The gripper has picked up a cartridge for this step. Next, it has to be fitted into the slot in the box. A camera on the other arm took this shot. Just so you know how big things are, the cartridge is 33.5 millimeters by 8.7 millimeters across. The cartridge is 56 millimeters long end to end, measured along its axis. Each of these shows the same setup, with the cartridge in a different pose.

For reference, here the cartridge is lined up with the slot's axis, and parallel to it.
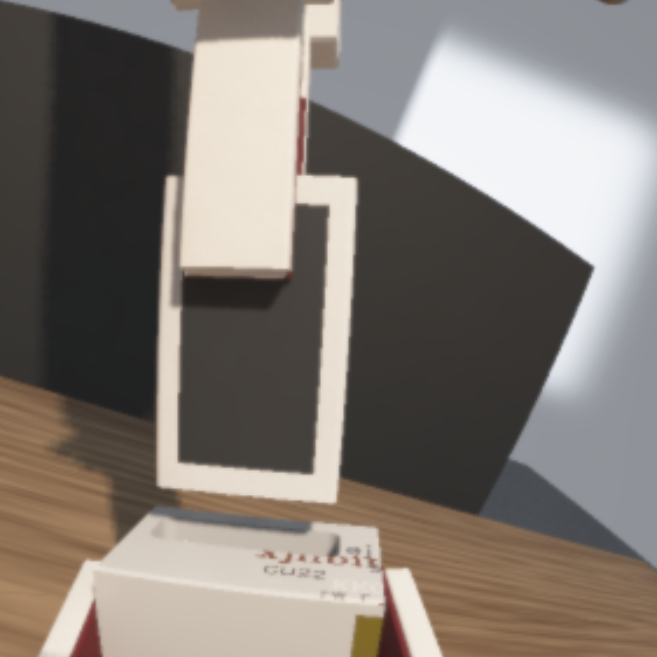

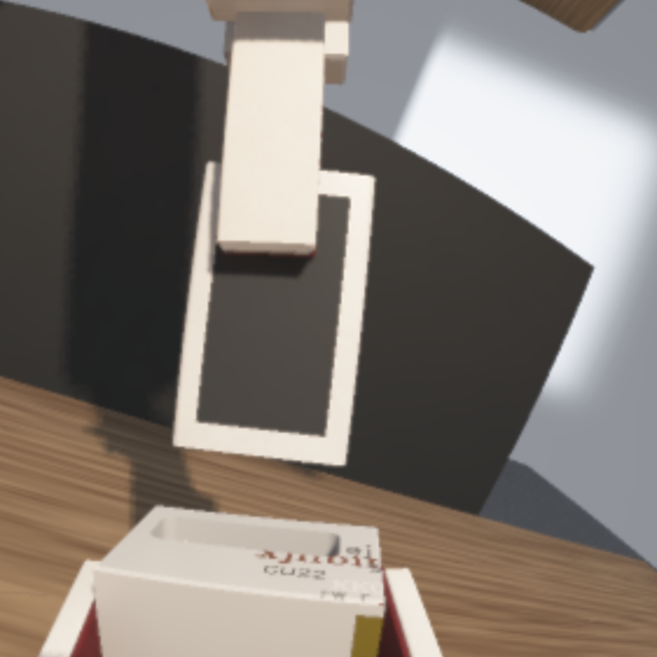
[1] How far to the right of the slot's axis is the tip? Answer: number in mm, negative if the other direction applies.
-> +2

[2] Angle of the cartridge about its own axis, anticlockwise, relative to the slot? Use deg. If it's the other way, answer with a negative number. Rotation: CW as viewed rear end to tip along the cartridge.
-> +3.6

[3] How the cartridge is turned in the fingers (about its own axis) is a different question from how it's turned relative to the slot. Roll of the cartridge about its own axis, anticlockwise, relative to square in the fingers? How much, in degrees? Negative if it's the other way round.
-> 0.0

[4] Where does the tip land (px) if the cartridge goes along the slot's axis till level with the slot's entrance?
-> (256, 523)

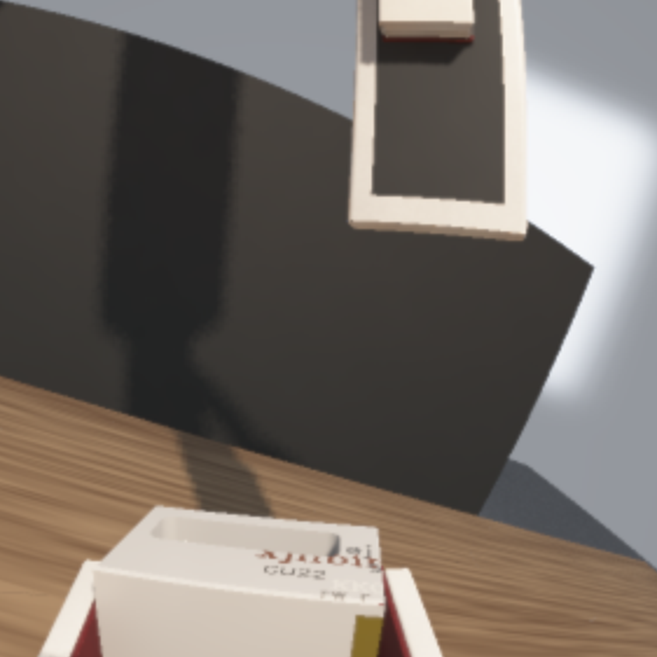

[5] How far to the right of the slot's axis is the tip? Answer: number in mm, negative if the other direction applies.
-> +32

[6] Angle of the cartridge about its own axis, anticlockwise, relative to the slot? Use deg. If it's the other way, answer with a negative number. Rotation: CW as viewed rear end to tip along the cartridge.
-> -10.3

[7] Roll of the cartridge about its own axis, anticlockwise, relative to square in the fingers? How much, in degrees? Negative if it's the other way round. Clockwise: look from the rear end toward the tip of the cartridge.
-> 0.0

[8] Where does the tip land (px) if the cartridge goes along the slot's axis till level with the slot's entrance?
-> (409, 533)
